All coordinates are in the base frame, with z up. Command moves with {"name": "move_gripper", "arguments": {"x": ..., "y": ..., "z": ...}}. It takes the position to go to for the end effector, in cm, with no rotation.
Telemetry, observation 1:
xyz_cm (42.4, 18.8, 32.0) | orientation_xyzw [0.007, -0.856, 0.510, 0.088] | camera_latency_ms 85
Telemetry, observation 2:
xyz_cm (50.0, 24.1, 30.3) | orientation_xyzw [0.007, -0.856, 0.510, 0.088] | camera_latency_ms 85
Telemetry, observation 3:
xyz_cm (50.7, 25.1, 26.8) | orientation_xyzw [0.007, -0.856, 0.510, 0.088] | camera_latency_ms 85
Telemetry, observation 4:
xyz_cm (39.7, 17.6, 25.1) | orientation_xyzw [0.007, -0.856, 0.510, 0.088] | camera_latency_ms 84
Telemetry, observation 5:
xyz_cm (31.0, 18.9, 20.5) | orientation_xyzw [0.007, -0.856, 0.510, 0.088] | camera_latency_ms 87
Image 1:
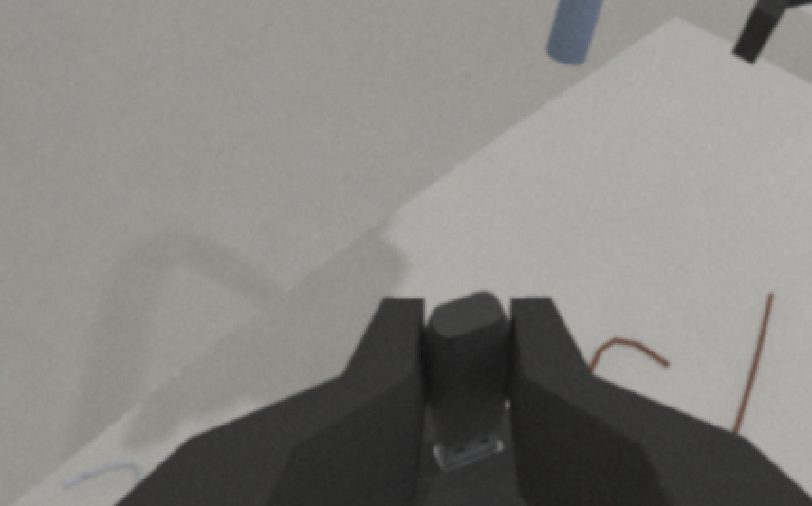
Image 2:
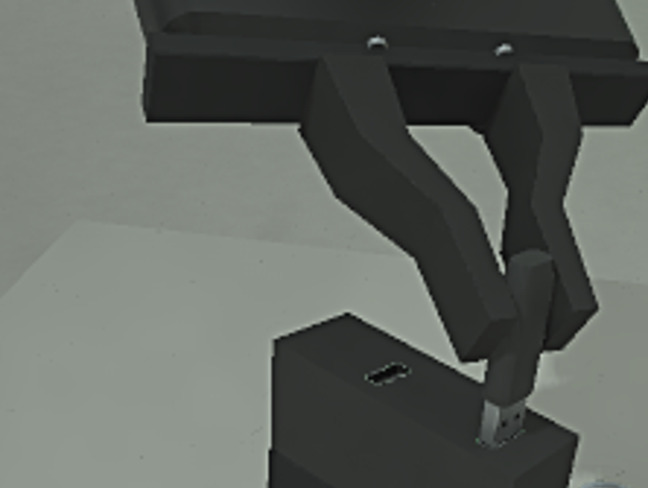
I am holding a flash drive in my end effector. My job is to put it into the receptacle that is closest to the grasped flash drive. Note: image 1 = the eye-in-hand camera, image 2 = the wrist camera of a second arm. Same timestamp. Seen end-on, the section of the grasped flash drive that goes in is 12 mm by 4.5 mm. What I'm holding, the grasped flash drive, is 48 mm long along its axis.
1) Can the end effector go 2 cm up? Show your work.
Now at (31.0, 18.9, 20.5)
Move by (0.0, 0.0, 2.0)
x: 31.0 + 0.0 = 31.0
y: 18.9 + 0.0 = 18.9
z: 20.5 + 2.0 = 22.5
Answer: {"name": "move_gripper", "arguments": {"x": 31.0, "y": 18.9, "z": 22.5}}

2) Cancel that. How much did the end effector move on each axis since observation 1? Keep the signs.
(-11.4, 0.1, -11.5)
